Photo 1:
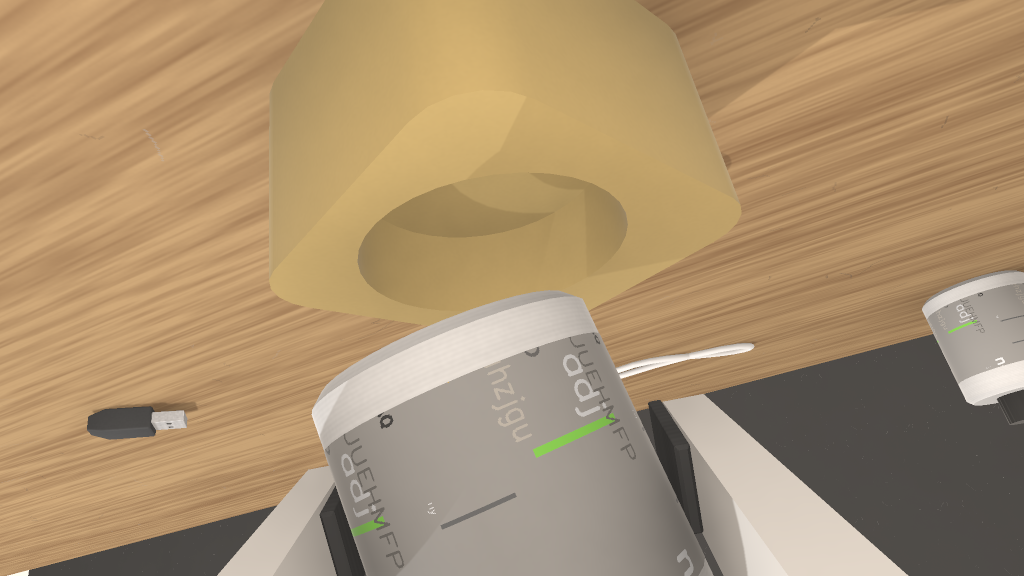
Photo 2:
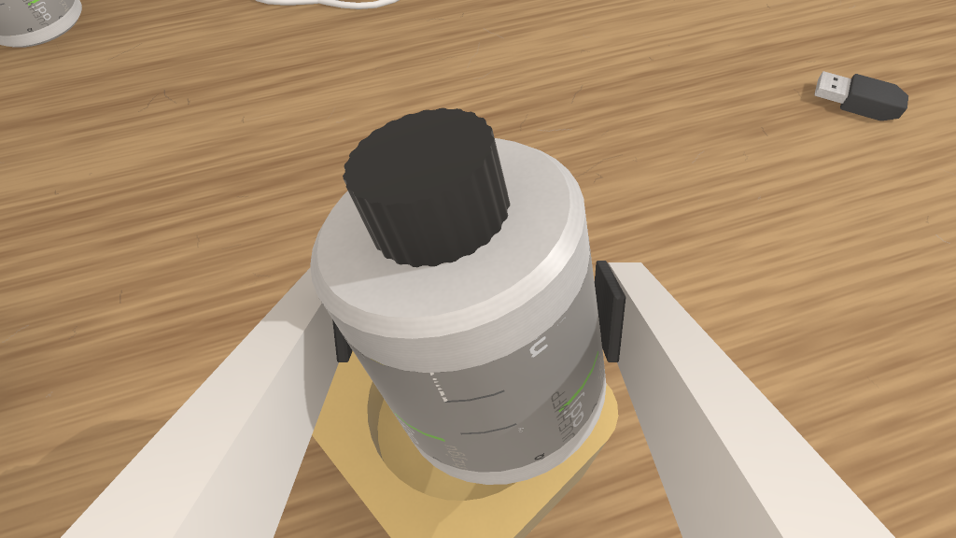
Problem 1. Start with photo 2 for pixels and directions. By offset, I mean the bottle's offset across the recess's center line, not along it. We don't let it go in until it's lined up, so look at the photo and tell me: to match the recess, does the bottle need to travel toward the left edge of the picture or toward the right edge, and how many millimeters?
Toward the left edge, 10 mm

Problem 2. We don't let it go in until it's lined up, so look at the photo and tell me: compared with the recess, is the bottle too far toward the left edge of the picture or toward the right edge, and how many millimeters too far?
Toward the right edge, 10 mm

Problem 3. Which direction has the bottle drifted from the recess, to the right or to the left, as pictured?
It has drifted to the right.

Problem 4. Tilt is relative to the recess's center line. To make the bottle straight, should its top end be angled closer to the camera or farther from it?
It should be angled closer to the camera.

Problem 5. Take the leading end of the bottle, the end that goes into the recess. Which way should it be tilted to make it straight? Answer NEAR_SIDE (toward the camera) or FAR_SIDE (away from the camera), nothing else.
FAR_SIDE

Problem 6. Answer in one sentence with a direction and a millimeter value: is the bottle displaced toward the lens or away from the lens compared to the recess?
It is displaced 3 mm toward the lens.

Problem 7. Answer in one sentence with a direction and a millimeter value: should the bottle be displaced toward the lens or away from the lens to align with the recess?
It should be displaced 3 mm away from the lens.

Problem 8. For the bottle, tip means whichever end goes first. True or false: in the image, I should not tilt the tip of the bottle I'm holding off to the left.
False

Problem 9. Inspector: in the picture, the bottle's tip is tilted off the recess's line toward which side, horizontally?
Right
